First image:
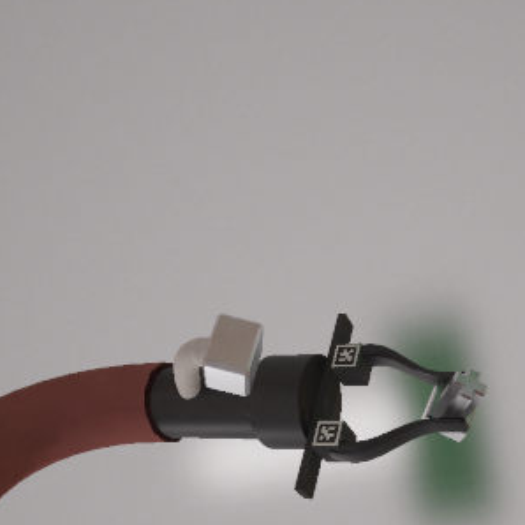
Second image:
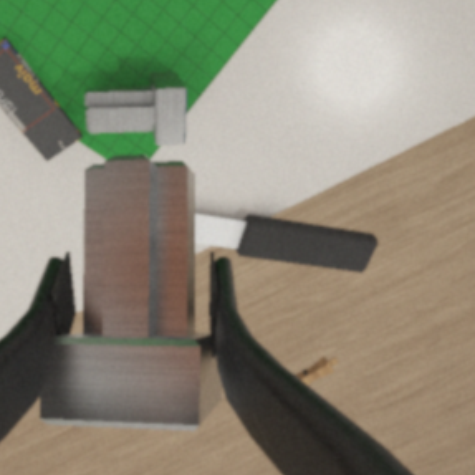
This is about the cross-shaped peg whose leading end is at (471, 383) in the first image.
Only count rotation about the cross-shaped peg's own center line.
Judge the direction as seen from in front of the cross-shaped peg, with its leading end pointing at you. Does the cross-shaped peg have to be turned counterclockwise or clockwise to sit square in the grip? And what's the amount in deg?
Counterclockwise, 10.5°
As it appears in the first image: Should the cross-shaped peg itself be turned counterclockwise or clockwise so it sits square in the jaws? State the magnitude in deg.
Counterclockwise, 10.5°
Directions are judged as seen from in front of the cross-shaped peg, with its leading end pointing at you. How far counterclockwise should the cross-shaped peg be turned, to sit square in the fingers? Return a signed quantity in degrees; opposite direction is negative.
10.5
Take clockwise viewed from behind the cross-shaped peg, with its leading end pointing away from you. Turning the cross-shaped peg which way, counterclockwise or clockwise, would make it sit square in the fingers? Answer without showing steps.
Clockwise
